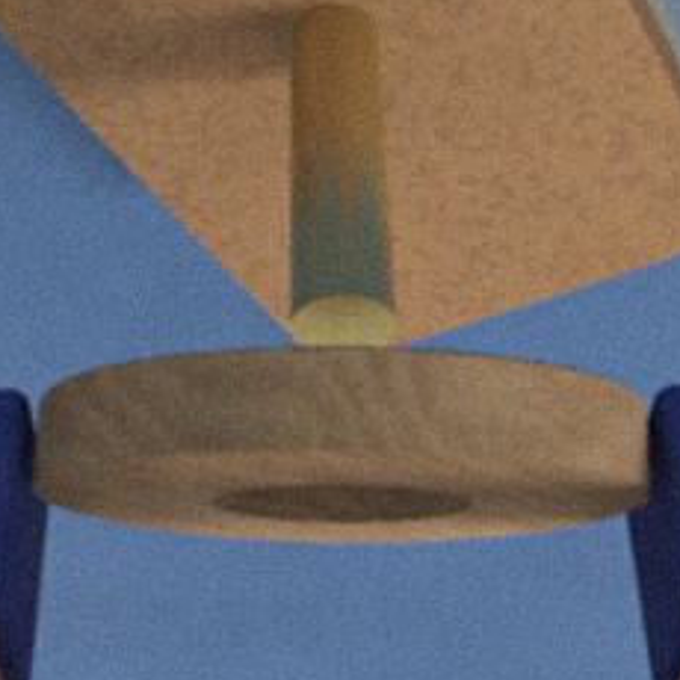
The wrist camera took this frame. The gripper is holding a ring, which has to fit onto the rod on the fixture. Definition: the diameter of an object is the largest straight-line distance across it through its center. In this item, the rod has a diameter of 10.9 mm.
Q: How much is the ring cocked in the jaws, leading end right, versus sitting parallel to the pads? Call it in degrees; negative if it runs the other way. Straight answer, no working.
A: 1
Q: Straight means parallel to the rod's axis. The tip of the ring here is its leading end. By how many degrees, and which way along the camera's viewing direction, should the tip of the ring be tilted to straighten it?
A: 20° away from the camera
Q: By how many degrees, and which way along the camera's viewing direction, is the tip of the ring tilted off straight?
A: 20° toward the camera
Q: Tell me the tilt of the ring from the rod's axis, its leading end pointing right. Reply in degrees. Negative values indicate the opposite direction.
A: 2
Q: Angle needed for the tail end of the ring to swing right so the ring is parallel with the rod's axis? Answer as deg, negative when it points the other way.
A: 2
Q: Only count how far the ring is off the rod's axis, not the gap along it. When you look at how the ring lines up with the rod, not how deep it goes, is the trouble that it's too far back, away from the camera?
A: No
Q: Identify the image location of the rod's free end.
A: (343, 327)
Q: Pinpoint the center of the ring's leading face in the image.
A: (342, 419)
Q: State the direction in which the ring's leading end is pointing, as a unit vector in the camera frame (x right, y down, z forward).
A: [0.02, -0.92, 0.39]
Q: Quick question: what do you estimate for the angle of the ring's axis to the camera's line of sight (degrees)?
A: 78 degrees
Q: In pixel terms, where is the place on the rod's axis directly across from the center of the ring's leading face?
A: (347, 495)
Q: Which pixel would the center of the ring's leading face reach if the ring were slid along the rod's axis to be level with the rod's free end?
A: (337, 243)
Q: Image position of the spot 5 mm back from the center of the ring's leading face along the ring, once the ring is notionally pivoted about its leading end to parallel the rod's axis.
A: (343, 469)
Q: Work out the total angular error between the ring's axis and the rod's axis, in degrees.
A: 20 degrees
